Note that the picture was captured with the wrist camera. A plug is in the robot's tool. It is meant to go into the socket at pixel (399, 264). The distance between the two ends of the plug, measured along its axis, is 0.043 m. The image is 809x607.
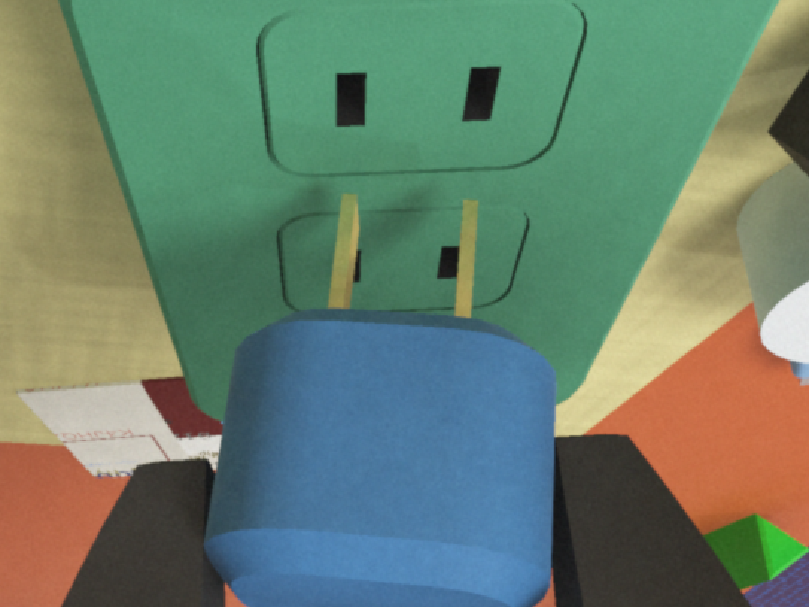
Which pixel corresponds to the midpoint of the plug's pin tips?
[409, 211]
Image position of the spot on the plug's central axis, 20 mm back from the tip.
[393, 379]
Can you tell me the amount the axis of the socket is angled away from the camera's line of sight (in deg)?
59
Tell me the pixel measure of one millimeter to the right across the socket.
8.0
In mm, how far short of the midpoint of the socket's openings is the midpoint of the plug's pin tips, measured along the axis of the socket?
4.4 mm
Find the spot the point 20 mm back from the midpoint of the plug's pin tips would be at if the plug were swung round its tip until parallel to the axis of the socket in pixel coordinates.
[424, 380]
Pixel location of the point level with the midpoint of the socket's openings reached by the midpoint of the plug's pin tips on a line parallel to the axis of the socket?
[407, 178]
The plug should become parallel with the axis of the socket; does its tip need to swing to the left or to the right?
left
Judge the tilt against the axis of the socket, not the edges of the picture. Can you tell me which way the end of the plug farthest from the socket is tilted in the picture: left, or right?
Left
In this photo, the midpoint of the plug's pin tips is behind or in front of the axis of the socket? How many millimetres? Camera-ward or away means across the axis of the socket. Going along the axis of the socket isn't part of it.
17.7 mm in front
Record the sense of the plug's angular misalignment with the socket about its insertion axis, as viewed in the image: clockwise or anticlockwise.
anticlockwise
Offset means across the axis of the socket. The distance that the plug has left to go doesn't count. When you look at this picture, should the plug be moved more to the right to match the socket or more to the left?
left
